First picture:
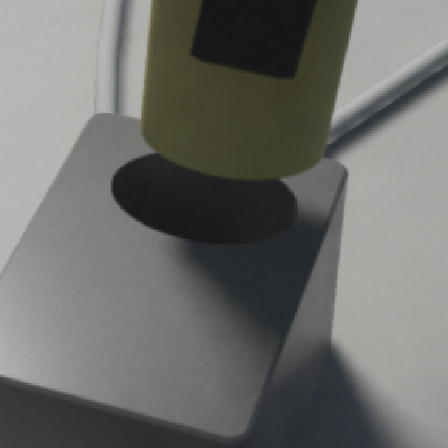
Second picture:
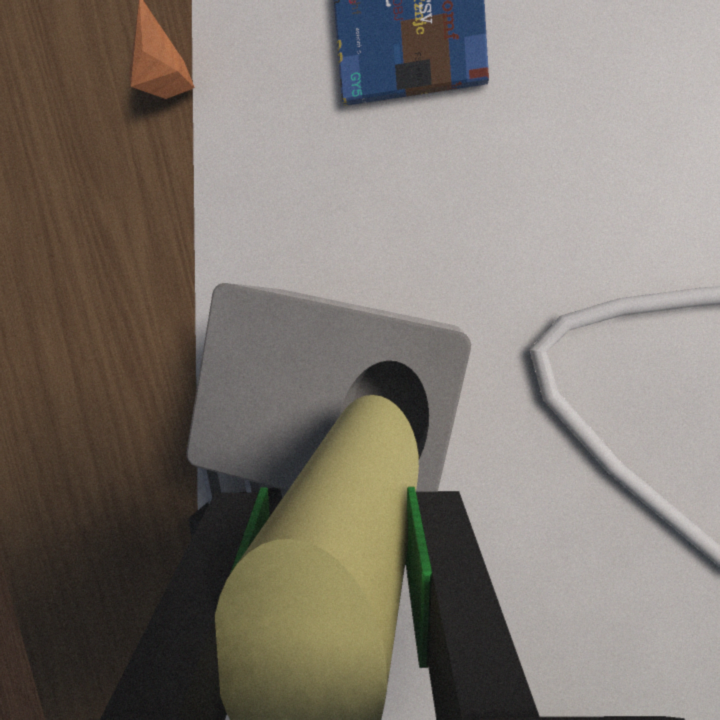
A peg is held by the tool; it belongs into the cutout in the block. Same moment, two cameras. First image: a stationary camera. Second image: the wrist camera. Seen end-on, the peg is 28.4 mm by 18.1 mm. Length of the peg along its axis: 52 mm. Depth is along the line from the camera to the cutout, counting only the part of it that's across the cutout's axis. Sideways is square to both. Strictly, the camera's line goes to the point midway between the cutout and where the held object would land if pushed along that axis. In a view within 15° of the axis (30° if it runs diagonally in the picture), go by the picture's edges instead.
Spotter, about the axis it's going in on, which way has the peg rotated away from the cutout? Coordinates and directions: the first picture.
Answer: Counterclockwise
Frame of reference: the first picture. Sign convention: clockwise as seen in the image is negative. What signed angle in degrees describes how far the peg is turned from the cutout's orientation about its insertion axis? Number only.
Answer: 11
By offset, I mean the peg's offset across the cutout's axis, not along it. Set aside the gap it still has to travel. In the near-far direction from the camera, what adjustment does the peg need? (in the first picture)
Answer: Move it farther from the camera.
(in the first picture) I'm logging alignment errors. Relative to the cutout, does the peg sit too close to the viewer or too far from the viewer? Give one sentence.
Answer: It sits too close to the viewer.
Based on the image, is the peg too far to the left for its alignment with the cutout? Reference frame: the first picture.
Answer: No
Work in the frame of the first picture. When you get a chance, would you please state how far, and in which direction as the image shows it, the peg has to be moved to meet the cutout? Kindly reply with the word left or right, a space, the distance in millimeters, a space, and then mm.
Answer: left 4 mm
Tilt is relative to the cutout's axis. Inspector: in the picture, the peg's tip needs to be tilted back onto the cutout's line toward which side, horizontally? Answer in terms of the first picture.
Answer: Right
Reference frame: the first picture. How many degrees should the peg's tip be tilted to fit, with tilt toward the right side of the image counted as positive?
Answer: 5°
